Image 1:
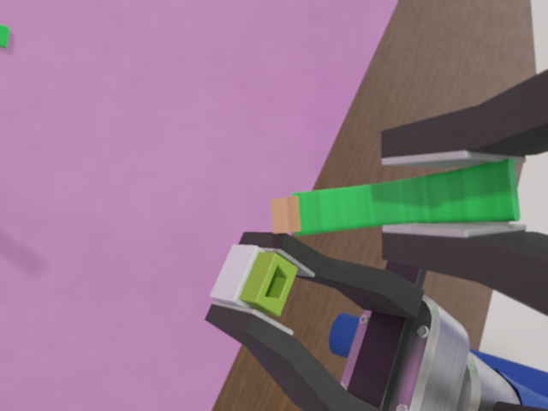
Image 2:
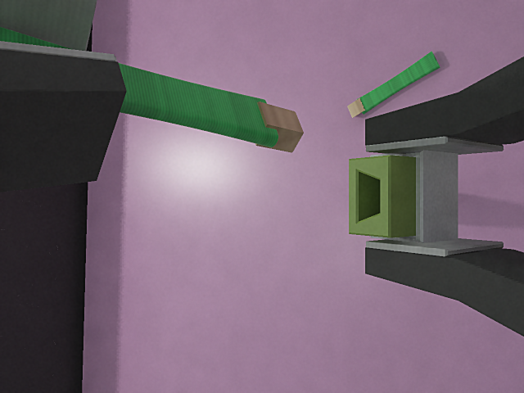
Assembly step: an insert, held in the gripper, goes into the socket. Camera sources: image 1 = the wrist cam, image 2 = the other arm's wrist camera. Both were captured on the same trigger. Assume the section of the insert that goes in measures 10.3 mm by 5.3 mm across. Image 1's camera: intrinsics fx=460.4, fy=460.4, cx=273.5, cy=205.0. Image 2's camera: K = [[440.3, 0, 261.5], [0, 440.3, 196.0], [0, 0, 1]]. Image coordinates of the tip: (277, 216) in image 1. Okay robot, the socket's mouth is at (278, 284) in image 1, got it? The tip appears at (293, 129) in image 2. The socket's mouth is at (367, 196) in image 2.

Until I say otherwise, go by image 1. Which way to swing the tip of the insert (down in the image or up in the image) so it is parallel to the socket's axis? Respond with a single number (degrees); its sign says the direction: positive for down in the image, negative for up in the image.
-4

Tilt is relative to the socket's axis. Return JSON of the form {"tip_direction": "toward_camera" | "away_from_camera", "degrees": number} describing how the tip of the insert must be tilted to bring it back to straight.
{"tip_direction": "away_from_camera", "degrees": 4}

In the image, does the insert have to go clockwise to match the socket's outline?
Yes.

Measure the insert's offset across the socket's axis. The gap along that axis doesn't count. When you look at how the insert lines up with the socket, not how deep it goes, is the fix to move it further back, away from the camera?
Yes

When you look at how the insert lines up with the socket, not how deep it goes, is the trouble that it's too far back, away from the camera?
No

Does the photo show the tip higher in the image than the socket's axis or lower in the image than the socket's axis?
Higher

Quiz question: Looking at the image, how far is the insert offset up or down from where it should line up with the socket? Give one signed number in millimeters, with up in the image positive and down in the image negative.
+21.5 mm
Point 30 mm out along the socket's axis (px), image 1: (349, 295)
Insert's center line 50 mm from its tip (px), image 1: (430, 199)
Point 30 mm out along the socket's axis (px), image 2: (255, 196)
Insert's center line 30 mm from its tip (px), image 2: (180, 102)
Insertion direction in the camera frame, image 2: [0.81, 0.00, 0.59]
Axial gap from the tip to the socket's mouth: 7.3 mm
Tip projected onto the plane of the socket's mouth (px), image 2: (315, 131)
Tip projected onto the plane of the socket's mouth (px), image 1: (262, 216)

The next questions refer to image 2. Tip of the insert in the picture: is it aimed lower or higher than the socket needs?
lower

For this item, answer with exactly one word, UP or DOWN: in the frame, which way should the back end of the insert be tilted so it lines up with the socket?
DOWN

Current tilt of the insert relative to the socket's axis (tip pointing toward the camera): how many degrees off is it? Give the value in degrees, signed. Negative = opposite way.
-1
